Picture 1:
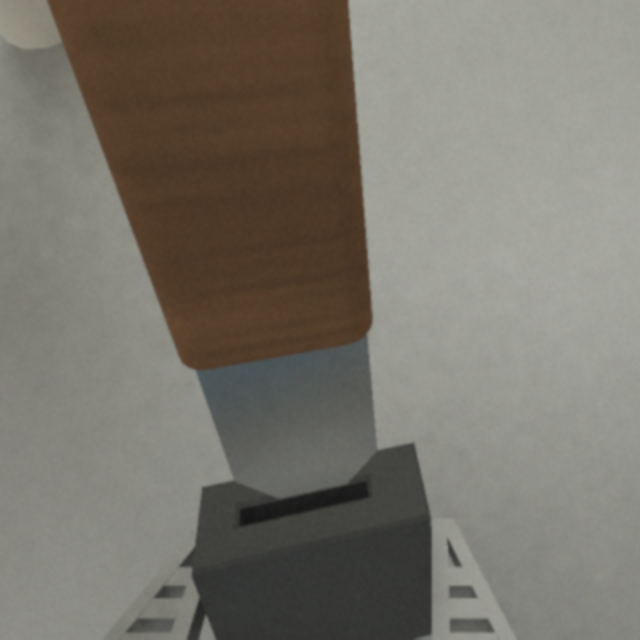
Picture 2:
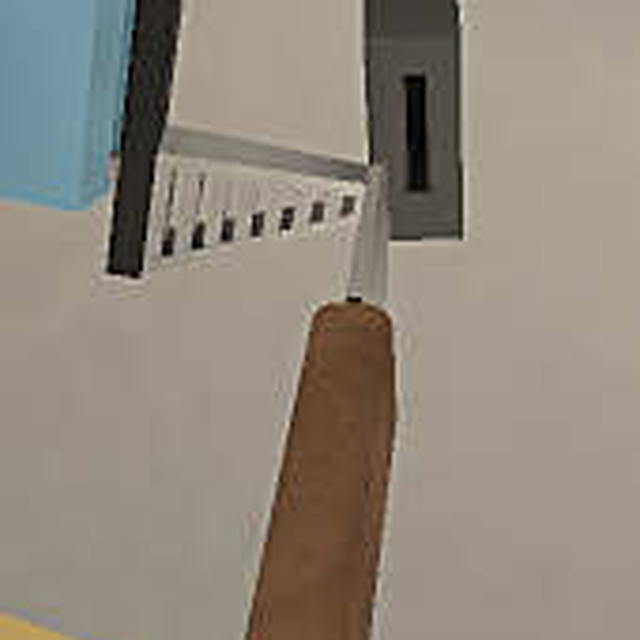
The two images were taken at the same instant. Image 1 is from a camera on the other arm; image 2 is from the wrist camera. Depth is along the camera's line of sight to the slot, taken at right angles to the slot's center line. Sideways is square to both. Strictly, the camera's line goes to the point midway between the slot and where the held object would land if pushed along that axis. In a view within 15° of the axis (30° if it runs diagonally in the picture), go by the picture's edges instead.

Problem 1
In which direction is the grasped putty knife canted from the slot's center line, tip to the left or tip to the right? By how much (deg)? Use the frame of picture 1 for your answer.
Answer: 1° right

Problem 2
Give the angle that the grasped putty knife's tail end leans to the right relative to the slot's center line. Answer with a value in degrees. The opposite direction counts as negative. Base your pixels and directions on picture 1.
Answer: -1

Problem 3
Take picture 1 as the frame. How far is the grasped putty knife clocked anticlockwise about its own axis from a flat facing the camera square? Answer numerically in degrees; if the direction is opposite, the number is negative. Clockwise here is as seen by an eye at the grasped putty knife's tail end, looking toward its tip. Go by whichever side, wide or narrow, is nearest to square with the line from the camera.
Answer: -8

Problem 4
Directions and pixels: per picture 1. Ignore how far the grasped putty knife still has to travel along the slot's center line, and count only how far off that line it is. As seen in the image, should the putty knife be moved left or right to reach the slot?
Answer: Left

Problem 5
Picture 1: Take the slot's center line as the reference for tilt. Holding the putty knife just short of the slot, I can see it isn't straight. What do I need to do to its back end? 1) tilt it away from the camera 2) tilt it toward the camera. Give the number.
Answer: 1

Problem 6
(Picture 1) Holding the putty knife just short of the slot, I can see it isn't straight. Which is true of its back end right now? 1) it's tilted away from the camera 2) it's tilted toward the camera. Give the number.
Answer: 2

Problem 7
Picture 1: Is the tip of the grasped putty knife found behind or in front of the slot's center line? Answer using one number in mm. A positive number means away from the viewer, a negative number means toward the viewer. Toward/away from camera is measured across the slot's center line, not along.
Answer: -5.1

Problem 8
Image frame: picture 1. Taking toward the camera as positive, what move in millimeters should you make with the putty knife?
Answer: -5.1 mm
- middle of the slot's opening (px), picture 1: (304,500)
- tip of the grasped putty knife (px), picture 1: (313,488)
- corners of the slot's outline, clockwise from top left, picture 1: (239,506), (366,478), (368,494), (238,524)
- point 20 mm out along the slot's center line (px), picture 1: (289,419)
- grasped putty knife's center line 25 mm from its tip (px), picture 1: (291,385)
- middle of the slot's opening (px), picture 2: (416,137)
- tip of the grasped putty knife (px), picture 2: (384,191)
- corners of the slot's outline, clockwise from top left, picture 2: (405,77), (425,77), (427,193), (409,194)
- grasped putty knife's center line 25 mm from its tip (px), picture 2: (365,306)
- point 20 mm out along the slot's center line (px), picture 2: (419,219)
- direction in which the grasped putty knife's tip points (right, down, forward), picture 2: [0.05, -0.52, 0.85]
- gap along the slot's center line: 10.1 mm
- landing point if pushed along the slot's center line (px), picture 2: (384,151)
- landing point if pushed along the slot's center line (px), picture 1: (320,527)

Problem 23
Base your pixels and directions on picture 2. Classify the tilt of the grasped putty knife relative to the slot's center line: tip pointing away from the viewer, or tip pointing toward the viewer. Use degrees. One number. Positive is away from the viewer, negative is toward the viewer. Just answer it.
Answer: 0
